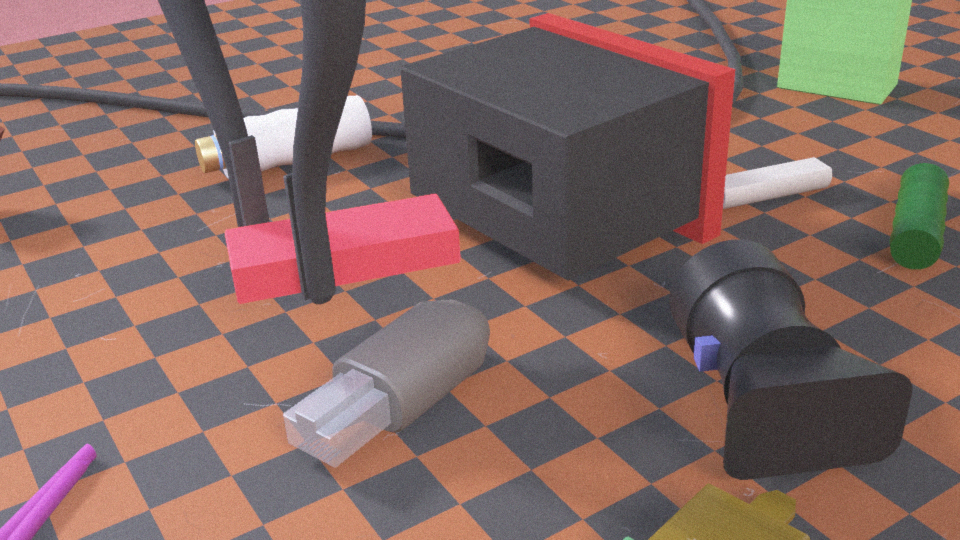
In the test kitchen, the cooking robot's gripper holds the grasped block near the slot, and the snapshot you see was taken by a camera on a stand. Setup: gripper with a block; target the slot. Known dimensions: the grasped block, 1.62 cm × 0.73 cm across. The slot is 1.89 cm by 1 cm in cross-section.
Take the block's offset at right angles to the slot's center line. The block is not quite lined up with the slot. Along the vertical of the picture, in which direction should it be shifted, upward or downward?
Upward

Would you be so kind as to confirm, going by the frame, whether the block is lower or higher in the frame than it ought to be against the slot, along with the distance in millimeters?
Lower, 6.2 mm

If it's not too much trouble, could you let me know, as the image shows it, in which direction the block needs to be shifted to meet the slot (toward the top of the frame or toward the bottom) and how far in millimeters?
Toward the top of the frame, 6.2 mm

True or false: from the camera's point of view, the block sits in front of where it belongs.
True

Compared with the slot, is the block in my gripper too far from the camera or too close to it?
It's too close to the camera.

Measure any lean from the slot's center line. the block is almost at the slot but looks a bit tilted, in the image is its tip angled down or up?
its tip is angled down.

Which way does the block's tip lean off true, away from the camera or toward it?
Toward

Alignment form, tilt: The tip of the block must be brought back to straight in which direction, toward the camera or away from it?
The tip must be brought back 19.3° away from the camera.

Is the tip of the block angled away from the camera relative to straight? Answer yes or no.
no
